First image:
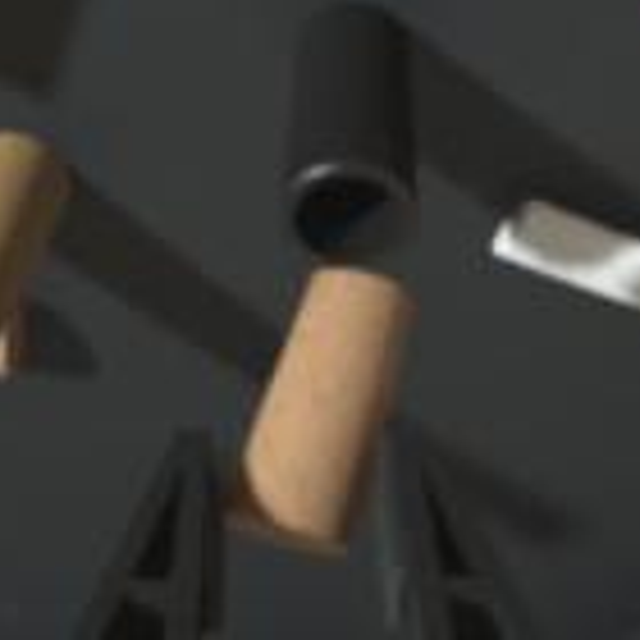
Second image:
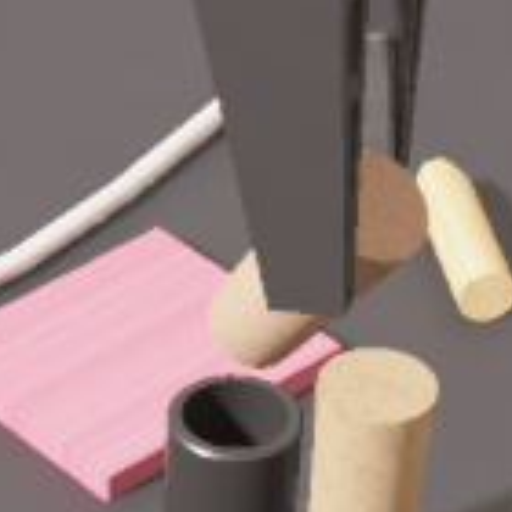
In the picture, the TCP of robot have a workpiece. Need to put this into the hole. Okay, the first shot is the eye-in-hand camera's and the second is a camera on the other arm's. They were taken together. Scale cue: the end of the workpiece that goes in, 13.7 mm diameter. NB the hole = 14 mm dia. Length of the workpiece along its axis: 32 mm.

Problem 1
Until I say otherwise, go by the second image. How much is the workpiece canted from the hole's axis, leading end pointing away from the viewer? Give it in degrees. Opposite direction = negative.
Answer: 23
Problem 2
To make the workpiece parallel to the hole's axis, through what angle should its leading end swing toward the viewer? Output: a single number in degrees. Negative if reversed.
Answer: 23
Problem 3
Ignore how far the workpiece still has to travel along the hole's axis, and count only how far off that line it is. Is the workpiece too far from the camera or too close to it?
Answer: Too far from the camera, by 2 mm.
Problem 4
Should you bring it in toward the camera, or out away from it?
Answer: In toward the camera
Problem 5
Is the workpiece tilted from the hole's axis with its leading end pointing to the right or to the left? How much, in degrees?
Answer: left, 24 degrees
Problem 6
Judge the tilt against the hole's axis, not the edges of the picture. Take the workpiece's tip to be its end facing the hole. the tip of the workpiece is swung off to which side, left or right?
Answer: left
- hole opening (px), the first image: [348, 220]
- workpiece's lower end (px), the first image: [362, 290]
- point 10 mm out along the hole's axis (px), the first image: [346, 267]
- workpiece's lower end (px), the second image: [251, 325]
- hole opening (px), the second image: [234, 414]
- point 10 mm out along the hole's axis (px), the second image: [238, 353]
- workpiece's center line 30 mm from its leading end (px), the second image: [365, 213]
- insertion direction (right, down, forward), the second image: [0.06, 0.74, 0.67]
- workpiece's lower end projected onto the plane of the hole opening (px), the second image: [246, 406]
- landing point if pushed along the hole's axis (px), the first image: [363, 226]
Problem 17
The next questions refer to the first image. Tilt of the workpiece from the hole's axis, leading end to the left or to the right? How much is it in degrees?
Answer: right, 14 degrees
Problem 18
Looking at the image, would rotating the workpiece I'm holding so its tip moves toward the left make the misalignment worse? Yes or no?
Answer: No
